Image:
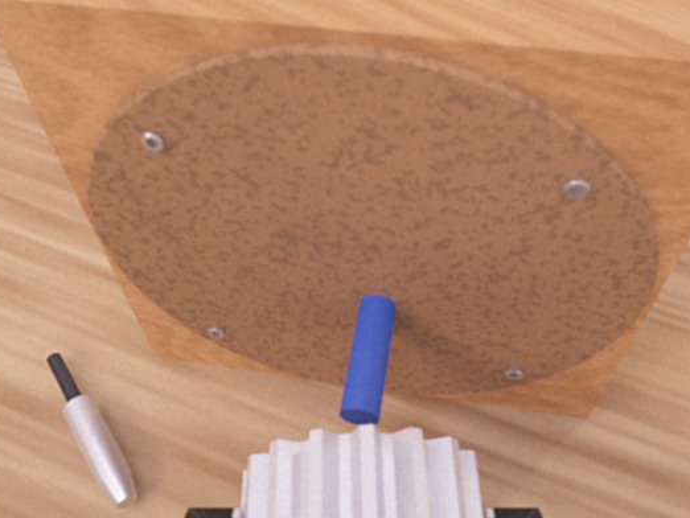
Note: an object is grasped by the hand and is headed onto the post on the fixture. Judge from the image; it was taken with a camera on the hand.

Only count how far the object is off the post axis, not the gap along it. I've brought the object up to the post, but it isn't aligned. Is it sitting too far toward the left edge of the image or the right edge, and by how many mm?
The right edge, 2.1 mm
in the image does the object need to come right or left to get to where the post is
left
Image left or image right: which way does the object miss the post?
Image right
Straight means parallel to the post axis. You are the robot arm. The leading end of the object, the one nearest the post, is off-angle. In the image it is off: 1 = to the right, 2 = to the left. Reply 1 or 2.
2
